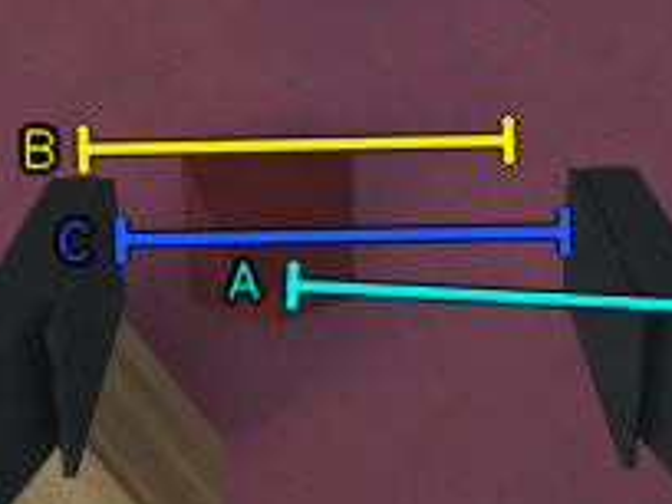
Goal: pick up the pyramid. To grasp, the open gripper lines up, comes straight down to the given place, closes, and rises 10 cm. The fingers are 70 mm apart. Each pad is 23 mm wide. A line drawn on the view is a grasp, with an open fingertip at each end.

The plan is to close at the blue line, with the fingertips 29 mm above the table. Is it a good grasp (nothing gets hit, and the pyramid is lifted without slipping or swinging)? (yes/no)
no
